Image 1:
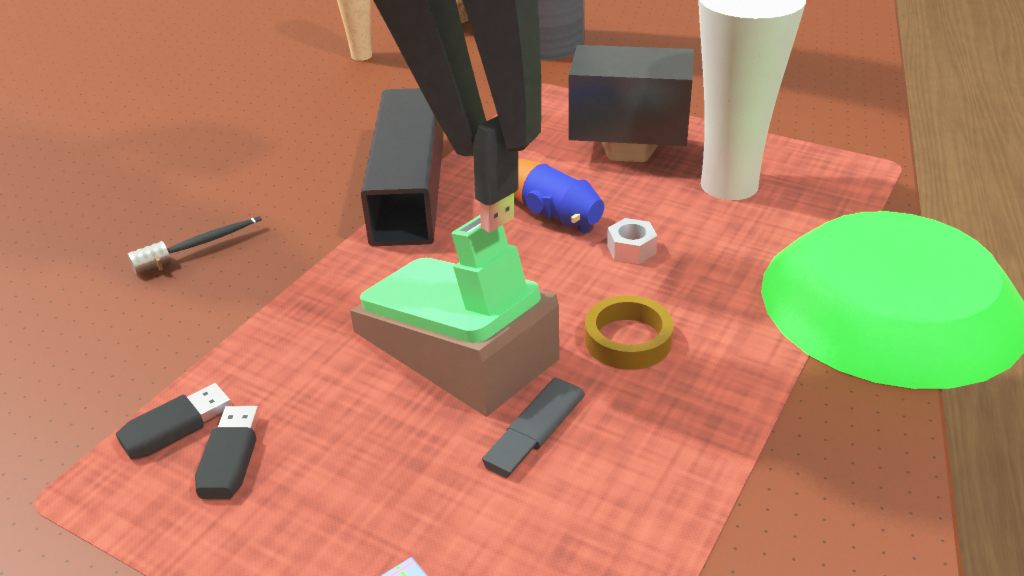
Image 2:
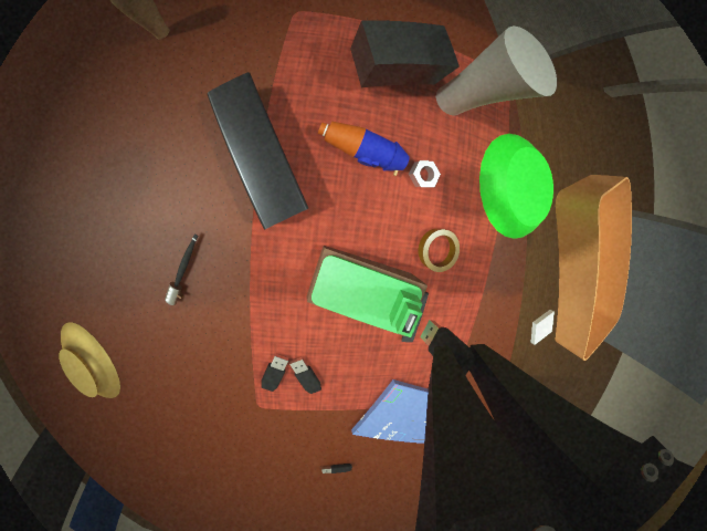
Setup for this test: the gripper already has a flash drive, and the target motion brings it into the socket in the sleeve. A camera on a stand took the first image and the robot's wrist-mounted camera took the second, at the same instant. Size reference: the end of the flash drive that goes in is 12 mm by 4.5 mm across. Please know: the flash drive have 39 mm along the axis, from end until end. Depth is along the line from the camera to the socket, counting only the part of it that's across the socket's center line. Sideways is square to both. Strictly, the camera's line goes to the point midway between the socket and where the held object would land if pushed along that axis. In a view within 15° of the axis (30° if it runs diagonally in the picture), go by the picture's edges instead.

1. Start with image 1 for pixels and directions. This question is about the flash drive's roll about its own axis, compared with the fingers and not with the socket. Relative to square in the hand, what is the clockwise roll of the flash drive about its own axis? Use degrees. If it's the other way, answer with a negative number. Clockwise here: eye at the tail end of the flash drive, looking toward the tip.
24

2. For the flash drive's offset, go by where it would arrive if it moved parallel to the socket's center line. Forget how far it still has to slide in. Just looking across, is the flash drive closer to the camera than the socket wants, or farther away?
closer

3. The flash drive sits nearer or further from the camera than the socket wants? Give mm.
Nearer, 8.0 mm.

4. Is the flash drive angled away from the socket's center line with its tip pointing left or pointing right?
Left

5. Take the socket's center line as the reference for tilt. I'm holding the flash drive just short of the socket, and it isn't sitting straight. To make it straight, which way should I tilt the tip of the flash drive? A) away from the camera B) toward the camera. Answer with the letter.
B

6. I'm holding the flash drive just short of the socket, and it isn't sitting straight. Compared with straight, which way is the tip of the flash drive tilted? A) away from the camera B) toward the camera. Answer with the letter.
A
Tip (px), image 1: (497, 223)
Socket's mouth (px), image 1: (475, 223)
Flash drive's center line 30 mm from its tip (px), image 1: (496, 147)
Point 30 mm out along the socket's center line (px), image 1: (453, 144)
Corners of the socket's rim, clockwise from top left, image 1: (458, 230), (483, 215), (492, 216), (468, 232)
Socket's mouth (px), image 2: (409, 323)
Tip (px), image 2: (427, 329)
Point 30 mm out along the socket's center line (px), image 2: (419, 348)
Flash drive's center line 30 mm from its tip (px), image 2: (455, 357)
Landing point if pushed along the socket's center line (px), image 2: (426, 328)
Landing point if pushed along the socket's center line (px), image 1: (498, 226)

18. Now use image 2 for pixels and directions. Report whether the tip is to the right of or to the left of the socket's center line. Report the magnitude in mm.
Right, 7.9 mm

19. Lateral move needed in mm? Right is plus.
-7.9 mm
